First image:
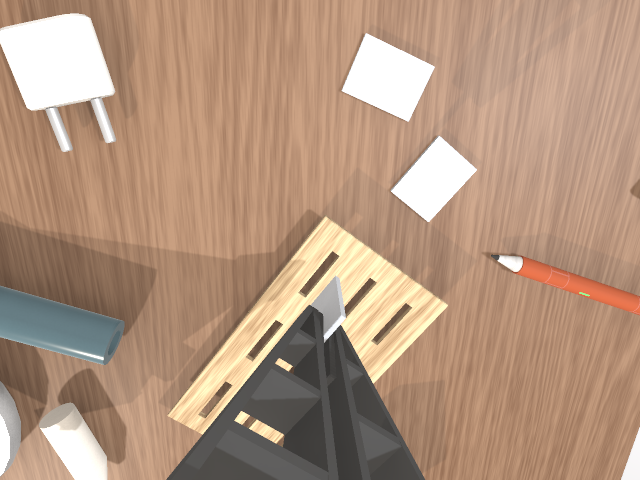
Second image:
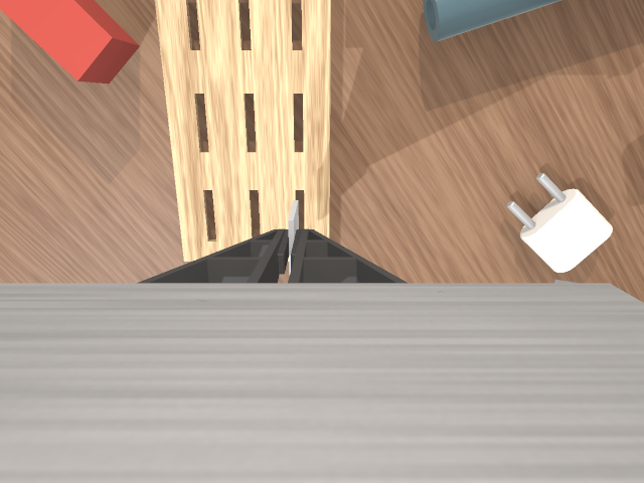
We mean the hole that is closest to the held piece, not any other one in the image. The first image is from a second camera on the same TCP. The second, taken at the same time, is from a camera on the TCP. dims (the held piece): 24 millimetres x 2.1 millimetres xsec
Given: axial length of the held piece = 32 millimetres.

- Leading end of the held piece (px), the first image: (319, 297)
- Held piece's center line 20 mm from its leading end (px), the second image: (293, 240)
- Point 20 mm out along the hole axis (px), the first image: (319, 294)
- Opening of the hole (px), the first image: (318, 274)

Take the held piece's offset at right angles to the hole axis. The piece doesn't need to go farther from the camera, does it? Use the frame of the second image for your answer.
Yes, it does.

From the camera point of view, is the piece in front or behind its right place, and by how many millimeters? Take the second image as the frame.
In front, 0.8 mm
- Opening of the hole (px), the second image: (300, 216)
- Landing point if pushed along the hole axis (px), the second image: (298, 214)
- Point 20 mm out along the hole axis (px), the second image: (297, 227)

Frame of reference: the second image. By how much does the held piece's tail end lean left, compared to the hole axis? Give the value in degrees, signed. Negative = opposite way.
0
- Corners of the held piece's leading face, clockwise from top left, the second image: (293, 200), (298, 200), (299, 251), (294, 251)
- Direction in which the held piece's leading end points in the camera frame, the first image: [-0.03, -0.34, 0.94]

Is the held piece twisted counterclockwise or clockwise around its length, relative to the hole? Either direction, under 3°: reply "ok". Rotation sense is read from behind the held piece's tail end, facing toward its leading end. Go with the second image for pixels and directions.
ok
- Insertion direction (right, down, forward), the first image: [-0.03, -0.34, 0.94]
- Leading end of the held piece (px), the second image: (296, 226)
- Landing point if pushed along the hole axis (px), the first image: (318, 277)

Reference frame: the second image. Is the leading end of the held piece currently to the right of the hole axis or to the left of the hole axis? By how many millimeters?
0.8 mm left

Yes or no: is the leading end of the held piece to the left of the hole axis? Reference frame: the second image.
Yes

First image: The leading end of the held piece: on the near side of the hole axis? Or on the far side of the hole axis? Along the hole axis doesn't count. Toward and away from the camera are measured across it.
Far side

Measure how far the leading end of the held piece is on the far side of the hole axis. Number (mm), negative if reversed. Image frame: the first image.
1.1
